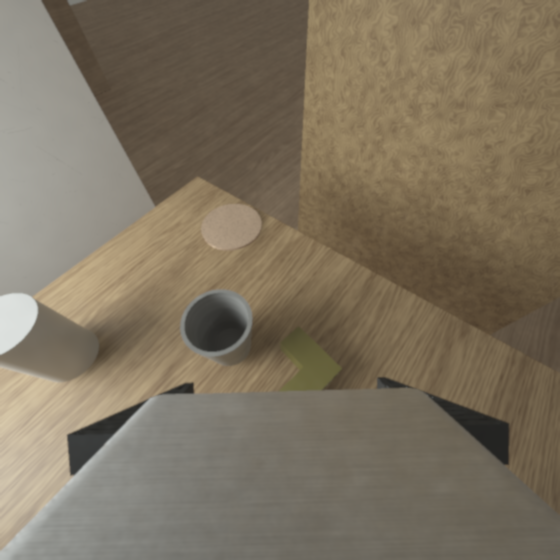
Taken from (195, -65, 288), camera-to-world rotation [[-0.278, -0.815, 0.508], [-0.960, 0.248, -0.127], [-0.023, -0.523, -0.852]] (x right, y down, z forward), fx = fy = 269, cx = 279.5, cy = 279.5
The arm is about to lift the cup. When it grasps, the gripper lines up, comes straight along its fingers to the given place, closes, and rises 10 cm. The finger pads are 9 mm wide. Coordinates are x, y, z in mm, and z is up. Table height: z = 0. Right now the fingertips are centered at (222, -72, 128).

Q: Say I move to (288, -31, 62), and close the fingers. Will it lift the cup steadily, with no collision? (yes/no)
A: yes

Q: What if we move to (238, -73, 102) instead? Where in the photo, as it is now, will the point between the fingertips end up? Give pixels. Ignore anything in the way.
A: (280, 368)

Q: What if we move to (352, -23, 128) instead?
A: (177, 236)

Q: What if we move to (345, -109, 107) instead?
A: (285, 236)

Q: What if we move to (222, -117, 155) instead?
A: (372, 350)
